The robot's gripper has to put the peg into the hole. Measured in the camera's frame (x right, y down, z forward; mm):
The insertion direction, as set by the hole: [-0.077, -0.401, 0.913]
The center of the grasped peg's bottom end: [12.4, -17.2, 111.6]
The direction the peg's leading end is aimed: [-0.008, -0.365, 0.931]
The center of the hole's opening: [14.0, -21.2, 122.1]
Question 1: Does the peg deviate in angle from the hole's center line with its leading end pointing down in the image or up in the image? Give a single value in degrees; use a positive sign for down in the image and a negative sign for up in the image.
2
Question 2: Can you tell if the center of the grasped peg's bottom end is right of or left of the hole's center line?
Left
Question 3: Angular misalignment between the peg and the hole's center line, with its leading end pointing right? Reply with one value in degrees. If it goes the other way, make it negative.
4
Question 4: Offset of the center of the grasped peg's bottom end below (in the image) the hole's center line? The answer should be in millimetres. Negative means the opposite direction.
-0.5
